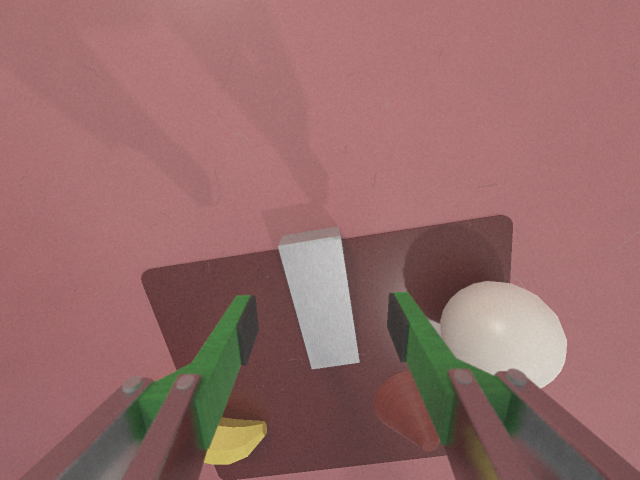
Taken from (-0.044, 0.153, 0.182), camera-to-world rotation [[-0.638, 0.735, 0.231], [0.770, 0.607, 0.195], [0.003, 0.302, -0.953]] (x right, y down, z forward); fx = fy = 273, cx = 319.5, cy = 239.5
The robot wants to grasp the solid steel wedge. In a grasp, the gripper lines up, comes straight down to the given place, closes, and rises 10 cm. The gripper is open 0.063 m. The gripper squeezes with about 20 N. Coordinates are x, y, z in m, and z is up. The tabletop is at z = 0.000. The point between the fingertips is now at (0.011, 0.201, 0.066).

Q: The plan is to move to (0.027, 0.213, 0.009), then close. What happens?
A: It's held firmly, and lifts cleanly.
